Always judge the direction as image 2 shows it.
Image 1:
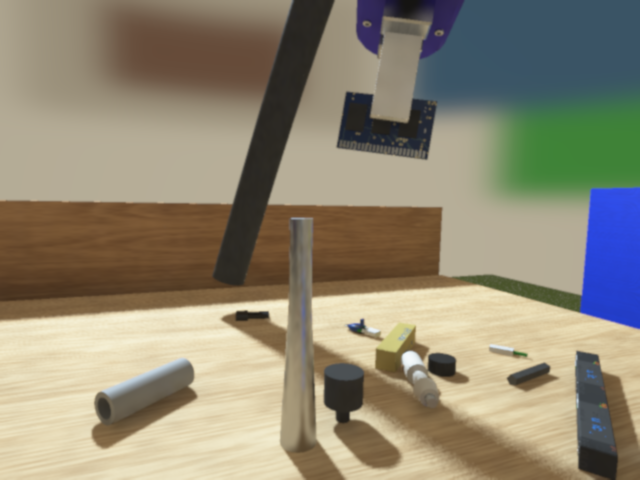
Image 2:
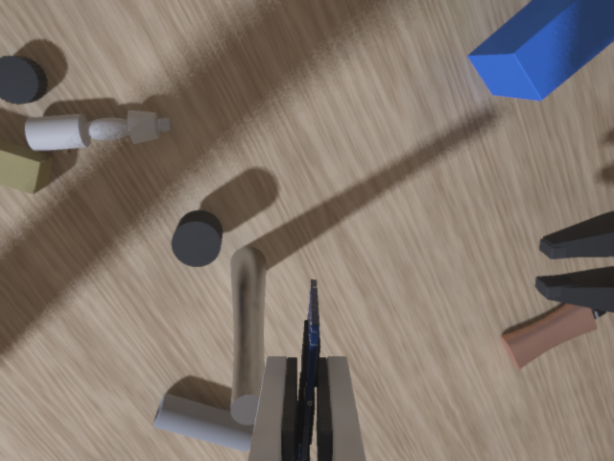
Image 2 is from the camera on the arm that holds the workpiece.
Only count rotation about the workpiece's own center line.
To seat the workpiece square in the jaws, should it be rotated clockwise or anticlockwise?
Anticlockwise
